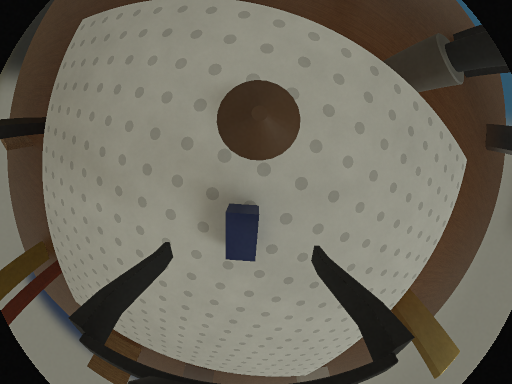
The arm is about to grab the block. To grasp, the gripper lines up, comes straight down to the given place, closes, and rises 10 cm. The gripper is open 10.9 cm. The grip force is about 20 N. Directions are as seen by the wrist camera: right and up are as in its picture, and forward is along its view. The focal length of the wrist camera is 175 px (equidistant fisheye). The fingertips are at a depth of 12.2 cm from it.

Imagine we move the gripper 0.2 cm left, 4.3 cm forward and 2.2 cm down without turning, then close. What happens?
The fingers miss it, and close on air.

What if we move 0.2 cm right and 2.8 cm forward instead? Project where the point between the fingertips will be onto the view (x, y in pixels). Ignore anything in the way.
[244, 244]

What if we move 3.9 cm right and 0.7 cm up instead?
[293, 245]

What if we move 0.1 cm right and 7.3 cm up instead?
[240, 153]

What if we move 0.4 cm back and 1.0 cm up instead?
[239, 244]

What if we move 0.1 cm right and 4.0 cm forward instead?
[244, 240]

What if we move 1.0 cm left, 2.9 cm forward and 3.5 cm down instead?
[233, 277]

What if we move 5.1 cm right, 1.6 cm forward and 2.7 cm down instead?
[301, 275]

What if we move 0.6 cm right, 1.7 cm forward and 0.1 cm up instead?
[248, 247]
